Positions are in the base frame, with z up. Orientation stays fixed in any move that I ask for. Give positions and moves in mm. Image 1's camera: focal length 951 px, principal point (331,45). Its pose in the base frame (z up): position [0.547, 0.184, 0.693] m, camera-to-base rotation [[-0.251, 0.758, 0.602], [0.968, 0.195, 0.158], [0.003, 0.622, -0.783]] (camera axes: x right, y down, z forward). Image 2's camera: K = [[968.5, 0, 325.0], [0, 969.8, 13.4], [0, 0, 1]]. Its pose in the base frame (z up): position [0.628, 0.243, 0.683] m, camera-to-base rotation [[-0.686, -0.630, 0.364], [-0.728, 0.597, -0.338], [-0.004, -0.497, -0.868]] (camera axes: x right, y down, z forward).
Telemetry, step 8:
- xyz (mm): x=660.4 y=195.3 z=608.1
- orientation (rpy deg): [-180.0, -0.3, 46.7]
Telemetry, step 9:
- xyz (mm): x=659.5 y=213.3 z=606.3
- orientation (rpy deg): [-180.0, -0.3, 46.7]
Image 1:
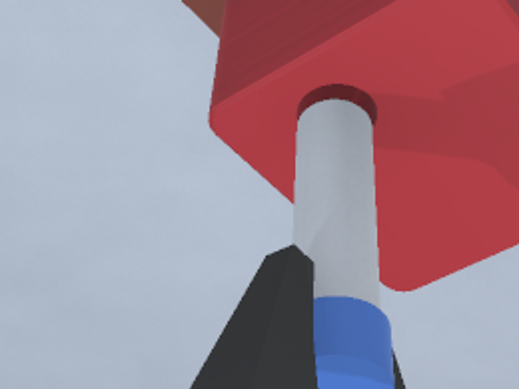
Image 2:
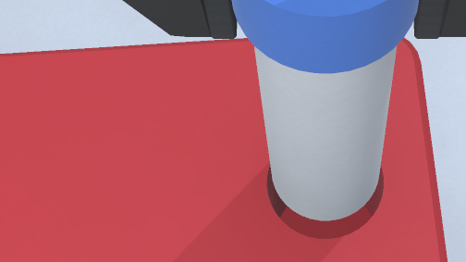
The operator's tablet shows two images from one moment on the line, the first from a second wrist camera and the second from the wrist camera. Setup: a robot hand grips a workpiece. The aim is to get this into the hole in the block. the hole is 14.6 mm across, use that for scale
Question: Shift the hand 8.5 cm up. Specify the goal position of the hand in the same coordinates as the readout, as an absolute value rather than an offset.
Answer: x=659.5 y=213.3 z=691.3

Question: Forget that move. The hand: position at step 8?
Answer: x=660.4 y=195.3 z=608.1

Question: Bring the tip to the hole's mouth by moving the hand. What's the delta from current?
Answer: x=-0.4 y=0.4 z=-2.2
